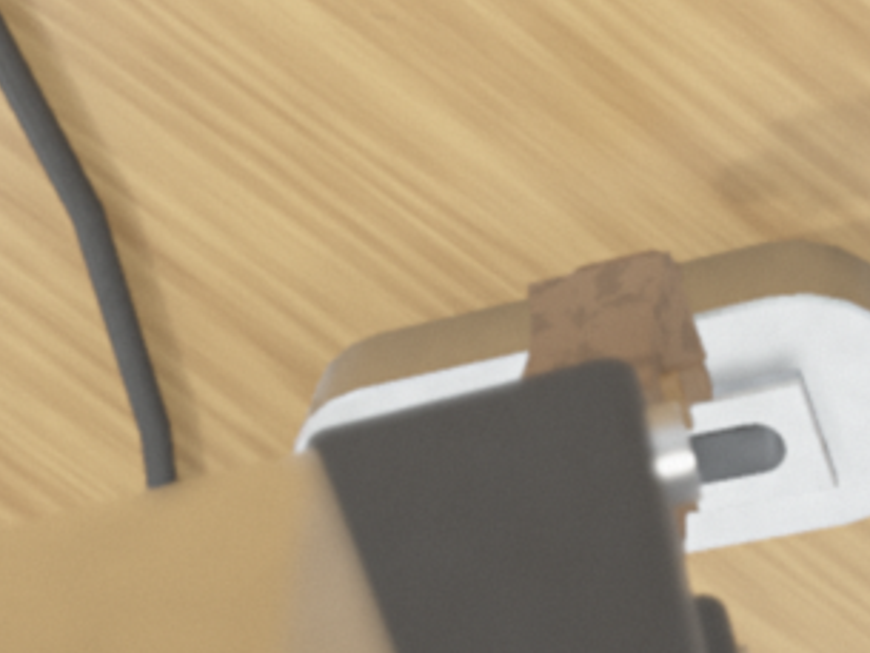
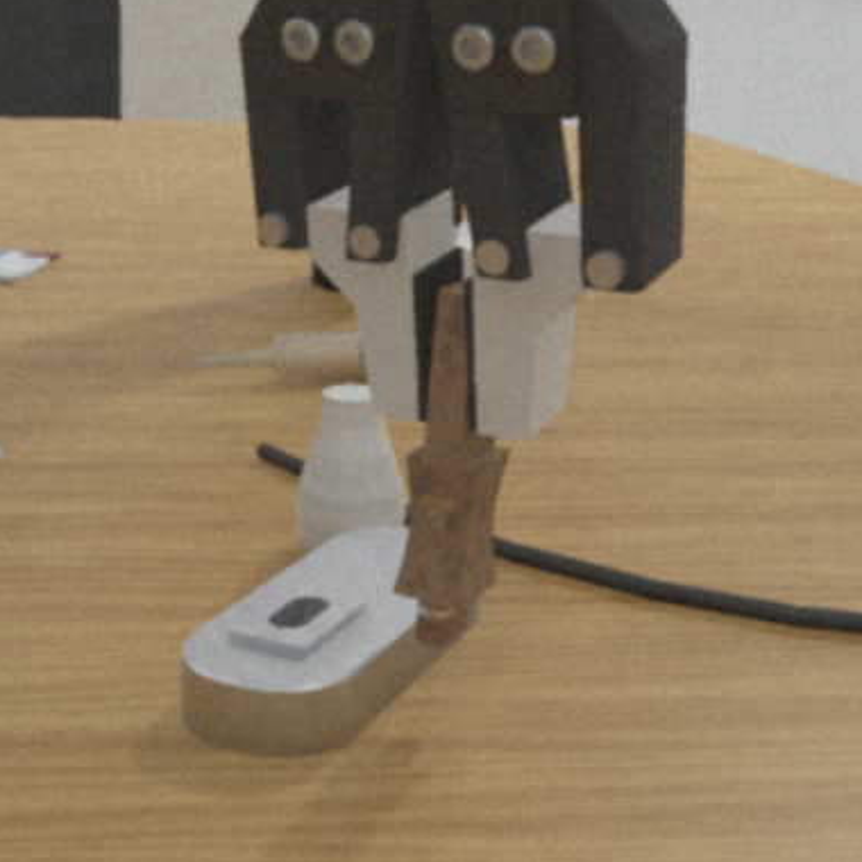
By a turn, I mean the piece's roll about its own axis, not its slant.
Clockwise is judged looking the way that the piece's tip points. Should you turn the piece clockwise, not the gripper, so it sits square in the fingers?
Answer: Yes
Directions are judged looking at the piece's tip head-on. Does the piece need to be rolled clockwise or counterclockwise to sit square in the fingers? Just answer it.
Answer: Counterclockwise
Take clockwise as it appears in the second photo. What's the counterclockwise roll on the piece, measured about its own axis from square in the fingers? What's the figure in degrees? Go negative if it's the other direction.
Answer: 5
